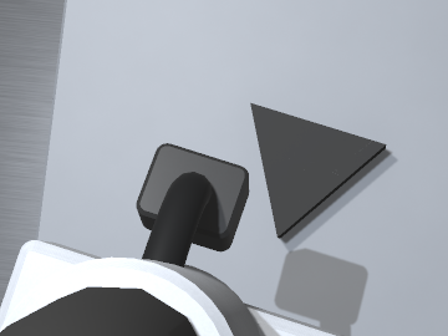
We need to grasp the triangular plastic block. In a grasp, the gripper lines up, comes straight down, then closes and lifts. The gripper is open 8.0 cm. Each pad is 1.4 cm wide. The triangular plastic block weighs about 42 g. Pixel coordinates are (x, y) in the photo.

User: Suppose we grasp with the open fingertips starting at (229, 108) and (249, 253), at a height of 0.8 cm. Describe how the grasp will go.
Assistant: The fingers miss it, and close on air.
